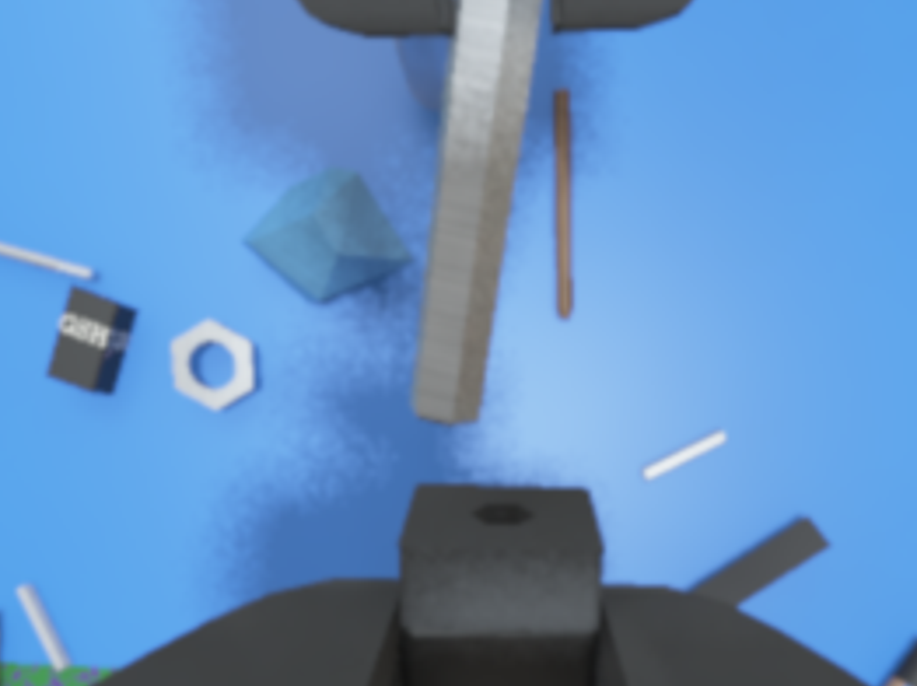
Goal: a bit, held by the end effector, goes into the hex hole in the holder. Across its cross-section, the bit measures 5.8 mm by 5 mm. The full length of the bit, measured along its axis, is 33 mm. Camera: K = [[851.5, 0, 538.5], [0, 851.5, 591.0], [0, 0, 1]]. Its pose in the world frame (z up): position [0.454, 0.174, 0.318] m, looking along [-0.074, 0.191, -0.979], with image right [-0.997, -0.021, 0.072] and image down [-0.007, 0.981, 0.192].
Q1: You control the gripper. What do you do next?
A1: Tilt the bit's back end 7.7° left, pivoting on its tip. Twist it 15.4° counterclockwise, as seen from its back end. Move the bit 5 mm right and 11 mm farther from the camera. Then slide it straight in.
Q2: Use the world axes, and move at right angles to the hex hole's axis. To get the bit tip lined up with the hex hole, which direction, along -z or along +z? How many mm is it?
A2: 11 mm -z
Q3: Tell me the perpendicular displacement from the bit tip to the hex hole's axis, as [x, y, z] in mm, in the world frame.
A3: [-5.1, -2.8, -10.5]
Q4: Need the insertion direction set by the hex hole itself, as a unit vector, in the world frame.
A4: [0.00, 0.97, -0.26]
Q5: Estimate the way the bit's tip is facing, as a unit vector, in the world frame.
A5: [0.13, 0.95, -0.29]
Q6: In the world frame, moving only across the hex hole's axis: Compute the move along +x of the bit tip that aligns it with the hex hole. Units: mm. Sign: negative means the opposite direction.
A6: -5
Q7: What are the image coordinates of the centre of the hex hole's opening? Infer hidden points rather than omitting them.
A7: [502, 514]
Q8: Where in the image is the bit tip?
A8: [444, 416]
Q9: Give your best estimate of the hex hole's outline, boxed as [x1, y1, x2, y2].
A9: [471, 504, 533, 525]
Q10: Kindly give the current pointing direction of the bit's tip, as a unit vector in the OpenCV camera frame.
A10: [-0.17, 0.87, 0.45]
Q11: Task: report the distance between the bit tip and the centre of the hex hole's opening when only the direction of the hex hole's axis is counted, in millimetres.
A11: 12
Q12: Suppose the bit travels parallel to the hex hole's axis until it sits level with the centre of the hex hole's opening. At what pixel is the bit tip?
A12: [445, 559]
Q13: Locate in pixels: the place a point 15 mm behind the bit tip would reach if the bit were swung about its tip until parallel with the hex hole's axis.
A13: [442, 205]
